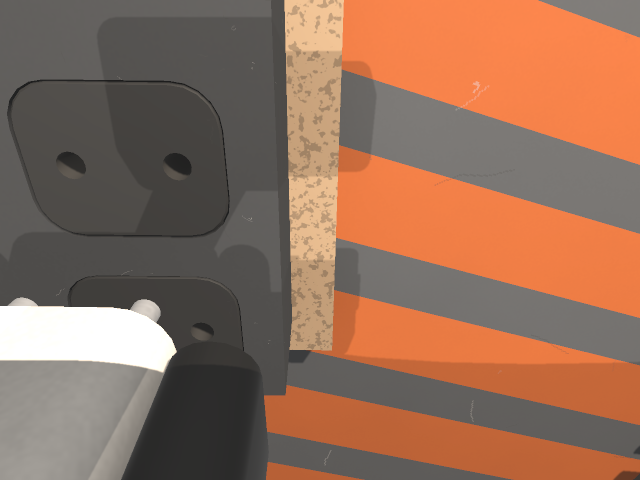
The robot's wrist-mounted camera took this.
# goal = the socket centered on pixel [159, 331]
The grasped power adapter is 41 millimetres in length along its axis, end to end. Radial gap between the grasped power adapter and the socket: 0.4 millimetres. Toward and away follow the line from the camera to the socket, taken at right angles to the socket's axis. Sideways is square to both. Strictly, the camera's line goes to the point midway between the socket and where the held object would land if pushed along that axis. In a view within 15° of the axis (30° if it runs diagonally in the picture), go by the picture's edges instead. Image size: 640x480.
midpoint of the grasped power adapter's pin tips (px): (87, 308)
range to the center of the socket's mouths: 10.6 cm
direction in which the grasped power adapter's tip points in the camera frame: [0.02, -0.46, 0.89]
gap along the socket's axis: 20.4 mm
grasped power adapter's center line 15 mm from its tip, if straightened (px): (33, 381)
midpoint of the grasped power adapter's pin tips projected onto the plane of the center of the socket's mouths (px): (135, 243)
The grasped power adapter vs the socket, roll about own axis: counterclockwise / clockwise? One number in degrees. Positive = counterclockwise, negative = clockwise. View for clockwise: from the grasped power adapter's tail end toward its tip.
1
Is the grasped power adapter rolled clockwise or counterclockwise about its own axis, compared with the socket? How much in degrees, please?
1 degree counterclockwise
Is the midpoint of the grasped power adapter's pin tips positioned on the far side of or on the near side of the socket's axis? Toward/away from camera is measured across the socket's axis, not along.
near side
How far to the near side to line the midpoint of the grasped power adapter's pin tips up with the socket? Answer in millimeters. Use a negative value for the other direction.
-18.2
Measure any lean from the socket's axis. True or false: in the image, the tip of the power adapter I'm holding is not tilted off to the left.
True
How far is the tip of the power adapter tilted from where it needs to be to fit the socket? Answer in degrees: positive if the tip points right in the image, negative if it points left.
+2°
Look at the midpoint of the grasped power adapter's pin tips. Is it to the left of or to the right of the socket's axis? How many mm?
13.0 mm left
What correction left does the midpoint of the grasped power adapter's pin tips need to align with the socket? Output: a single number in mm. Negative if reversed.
-13.0
